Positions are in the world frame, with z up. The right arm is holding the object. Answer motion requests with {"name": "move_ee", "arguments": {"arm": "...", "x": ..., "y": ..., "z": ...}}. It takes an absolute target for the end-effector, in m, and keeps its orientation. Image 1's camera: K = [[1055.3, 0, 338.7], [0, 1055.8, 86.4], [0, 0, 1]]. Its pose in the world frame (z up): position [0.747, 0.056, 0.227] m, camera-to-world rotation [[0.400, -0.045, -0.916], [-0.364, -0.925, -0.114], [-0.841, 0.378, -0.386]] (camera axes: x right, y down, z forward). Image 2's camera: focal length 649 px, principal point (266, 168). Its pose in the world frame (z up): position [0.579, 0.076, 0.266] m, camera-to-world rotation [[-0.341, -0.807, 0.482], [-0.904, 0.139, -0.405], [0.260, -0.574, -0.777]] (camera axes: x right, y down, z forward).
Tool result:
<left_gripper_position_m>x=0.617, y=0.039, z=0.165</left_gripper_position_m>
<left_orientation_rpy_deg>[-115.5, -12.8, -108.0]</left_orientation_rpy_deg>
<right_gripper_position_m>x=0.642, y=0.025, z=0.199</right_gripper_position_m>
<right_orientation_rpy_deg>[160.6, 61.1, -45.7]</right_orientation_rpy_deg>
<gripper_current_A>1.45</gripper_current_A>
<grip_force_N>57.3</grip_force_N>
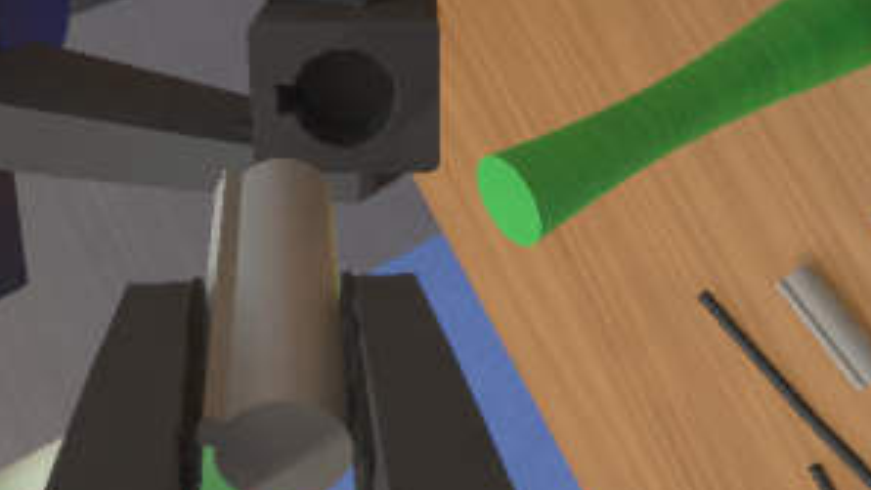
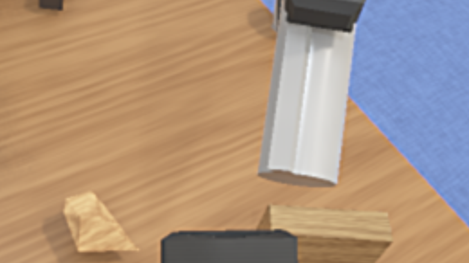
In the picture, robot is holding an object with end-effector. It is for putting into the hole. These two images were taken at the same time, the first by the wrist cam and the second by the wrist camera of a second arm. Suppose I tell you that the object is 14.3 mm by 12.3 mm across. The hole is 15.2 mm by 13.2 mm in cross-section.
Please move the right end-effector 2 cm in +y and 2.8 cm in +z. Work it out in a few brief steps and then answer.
Now at x=0.642, y=0.025, z=0.199
Move by x=0.000, y=0.020, z=0.028
x: 0.642 + 0.000 = 0.642
y: 0.025 + 0.020 = 0.045
z: 0.199 + 0.028 = 0.227
=> {"name": "move_ee", "arguments": {"arm": "right", "x": 0.642, "y": 0.045, "z": 0.227}}
